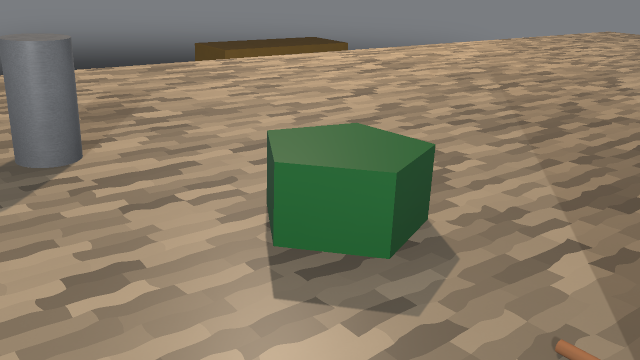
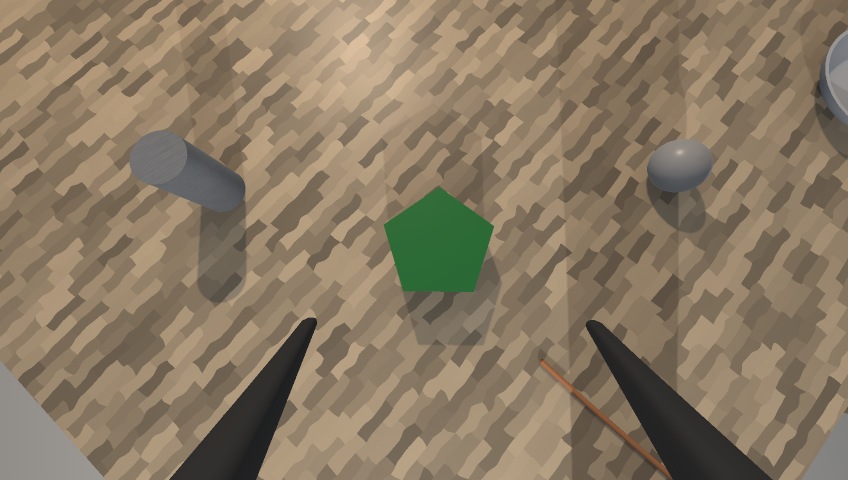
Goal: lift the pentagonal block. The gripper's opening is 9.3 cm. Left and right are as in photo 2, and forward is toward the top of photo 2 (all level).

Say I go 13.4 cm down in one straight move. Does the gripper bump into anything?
No.
